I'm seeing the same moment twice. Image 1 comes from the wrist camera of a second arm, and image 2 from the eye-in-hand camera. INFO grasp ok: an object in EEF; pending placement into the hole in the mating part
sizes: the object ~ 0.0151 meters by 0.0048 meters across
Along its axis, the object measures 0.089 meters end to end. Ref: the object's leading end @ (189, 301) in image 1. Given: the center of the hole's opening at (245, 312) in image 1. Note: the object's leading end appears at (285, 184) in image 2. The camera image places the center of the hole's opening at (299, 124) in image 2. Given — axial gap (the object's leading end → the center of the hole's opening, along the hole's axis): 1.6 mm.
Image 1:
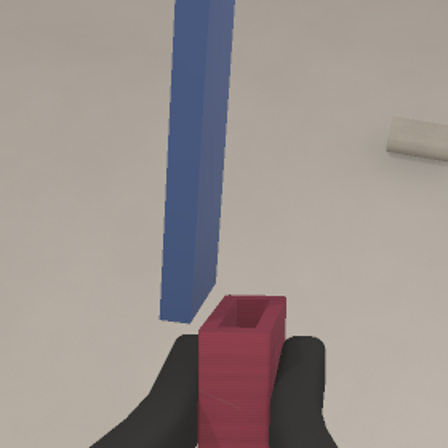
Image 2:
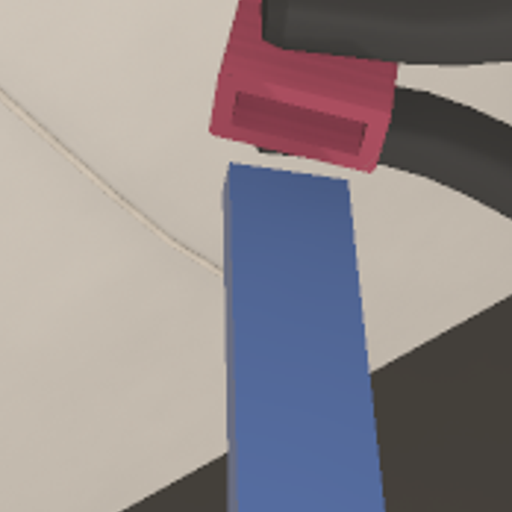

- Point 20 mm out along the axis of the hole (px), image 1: (246, 189)
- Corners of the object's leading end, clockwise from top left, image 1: (188, 280), (215, 284), (190, 324), (159, 320)
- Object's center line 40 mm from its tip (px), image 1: (203, 55)
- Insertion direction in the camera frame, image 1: [-0.02, 1.00, 0.07]
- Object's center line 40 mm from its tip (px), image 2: (301, 428)
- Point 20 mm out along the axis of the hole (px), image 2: (274, 241)
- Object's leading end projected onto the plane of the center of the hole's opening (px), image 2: (287, 175)
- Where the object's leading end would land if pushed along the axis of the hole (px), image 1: (189, 311)
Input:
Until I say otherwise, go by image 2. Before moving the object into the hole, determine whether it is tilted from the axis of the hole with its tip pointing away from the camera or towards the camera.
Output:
Away
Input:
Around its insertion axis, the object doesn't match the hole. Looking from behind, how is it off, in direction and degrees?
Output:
Clockwise by 2°
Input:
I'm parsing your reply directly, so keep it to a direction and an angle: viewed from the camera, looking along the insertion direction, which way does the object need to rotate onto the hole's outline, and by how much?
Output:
counterclockwise 2°
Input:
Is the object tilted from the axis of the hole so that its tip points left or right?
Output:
Left
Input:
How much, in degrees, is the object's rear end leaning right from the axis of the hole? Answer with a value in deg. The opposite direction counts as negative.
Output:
10
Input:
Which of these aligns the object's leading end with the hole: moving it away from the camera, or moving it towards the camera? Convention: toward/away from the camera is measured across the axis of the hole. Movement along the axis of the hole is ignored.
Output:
Towards
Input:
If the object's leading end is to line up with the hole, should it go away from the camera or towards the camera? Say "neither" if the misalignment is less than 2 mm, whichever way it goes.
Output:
Towards
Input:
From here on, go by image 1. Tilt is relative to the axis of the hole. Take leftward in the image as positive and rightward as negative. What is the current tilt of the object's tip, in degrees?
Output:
3°
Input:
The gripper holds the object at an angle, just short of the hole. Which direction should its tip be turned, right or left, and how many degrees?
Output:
Right, 3 degrees
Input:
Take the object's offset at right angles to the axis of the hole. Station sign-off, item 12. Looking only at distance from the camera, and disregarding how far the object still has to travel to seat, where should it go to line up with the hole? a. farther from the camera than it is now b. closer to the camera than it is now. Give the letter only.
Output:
b
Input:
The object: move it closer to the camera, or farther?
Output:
Closer
